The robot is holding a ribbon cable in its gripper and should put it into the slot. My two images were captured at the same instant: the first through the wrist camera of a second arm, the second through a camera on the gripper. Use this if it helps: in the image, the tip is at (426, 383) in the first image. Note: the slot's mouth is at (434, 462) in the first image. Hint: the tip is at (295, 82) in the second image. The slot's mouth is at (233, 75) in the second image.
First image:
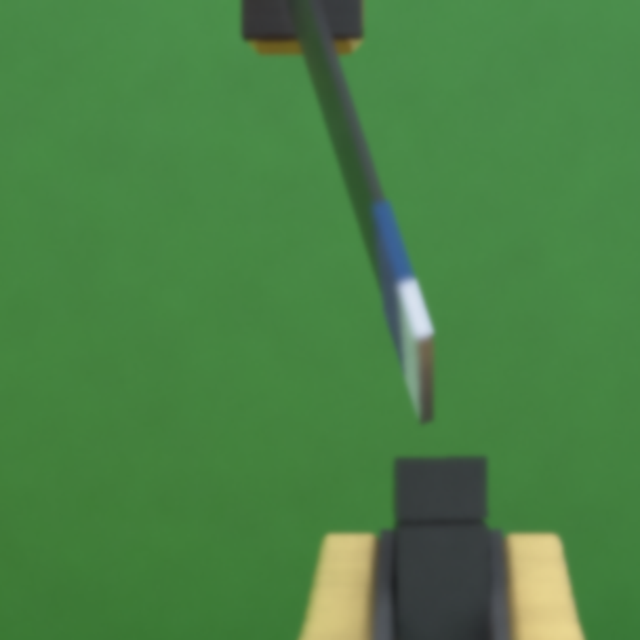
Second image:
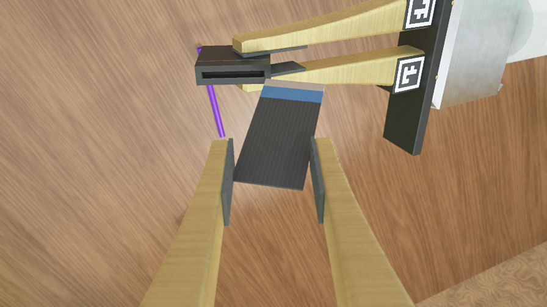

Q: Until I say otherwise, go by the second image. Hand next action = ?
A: Swing the ribbon cable's tail end 12° right and 17° closer to the camera, pivoting on its tip. Move the ribbon cable 22.1 mm left. Then slide it straight in.
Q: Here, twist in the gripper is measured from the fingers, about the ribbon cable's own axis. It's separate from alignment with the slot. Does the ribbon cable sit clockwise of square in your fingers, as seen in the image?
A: No
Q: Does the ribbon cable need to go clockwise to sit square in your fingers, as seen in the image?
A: Yes
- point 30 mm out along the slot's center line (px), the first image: (427, 119)
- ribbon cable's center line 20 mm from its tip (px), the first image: (347, 143)
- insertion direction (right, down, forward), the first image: [0.02, 1.00, 0.02]
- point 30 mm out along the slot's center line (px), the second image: (227, 111)
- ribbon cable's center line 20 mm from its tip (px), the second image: (284, 120)
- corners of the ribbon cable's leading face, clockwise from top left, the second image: (265, 78), (324, 84), (324, 86), (266, 81)
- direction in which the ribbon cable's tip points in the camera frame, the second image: [0.21, -0.73, 0.65]
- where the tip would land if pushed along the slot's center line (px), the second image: (294, 77)
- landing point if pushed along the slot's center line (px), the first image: (427, 453)
